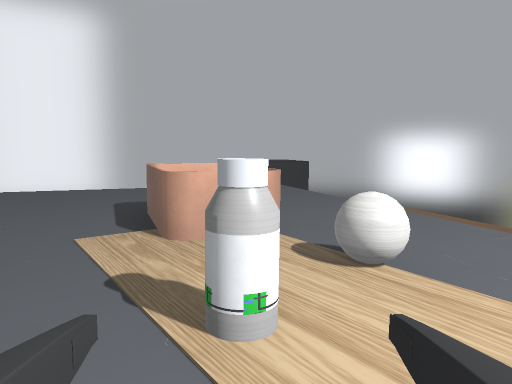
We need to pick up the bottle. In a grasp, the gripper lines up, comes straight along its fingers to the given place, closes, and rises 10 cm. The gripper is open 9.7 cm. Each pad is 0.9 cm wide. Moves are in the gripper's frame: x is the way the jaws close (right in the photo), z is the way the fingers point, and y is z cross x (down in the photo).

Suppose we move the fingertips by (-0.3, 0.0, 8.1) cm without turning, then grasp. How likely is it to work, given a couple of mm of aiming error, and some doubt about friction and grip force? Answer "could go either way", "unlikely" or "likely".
likely

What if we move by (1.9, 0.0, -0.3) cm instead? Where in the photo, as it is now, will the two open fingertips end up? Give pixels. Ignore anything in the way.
(152, 330) and (448, 329)

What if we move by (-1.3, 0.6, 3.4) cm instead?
(99, 300) and (327, 300)

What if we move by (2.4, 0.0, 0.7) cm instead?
(173, 317) and (447, 317)

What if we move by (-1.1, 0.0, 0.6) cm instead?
(72, 318) and (352, 318)
